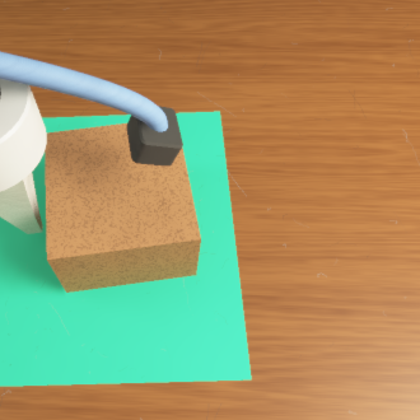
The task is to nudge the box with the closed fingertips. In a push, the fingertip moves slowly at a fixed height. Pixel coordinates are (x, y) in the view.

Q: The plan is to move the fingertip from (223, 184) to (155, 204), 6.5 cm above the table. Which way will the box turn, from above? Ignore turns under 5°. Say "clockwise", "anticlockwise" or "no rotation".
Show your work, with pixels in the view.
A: In the view, it goes mostly left.
The center of mass is at (121, 205). Projected to the push's height, it's at (118, 187).
The push's line passes below the center of mass.
Pushing left, below the center of mass, turns it clockwise.
Answer: clockwise
